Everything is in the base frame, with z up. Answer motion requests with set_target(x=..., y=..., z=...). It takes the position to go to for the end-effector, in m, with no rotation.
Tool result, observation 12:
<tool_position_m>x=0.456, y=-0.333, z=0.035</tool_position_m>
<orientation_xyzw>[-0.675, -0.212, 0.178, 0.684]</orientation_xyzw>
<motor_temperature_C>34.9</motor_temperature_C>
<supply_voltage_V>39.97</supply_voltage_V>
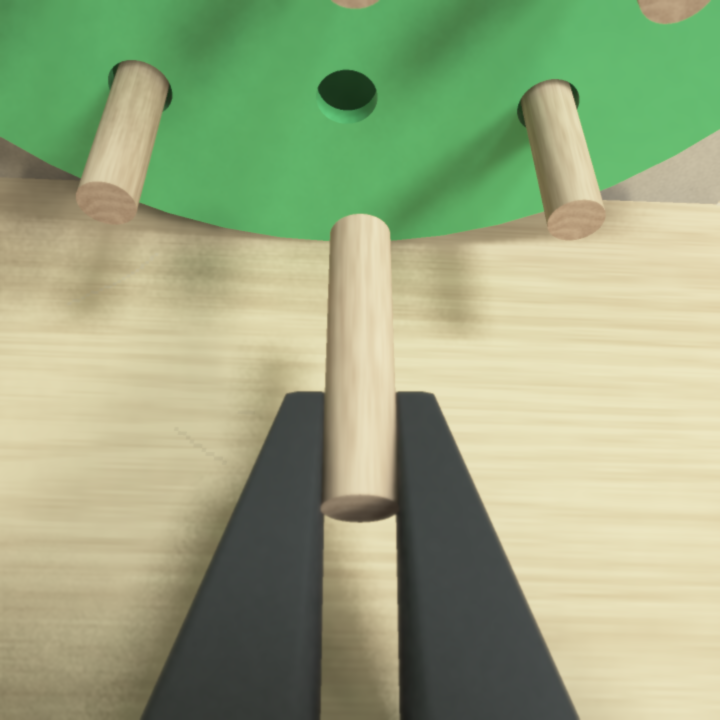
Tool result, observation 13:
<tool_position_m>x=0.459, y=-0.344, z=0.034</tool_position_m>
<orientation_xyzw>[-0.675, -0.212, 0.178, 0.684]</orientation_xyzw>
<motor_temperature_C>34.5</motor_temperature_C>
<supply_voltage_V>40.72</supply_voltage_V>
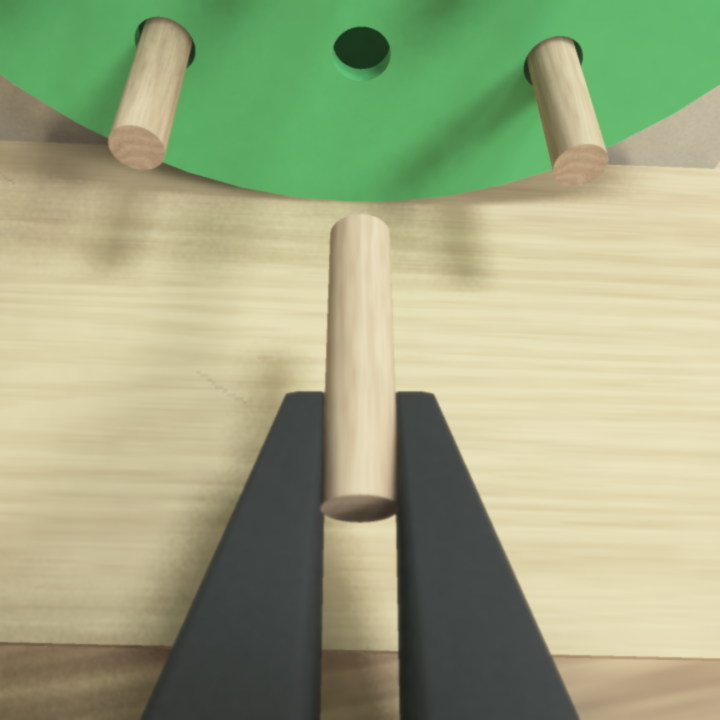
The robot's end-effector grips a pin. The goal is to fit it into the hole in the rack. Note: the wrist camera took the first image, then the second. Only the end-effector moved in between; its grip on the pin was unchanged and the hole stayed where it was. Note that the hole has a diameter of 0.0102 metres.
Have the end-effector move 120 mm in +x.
set_target(x=0.579, y=-0.344, z=0.034)
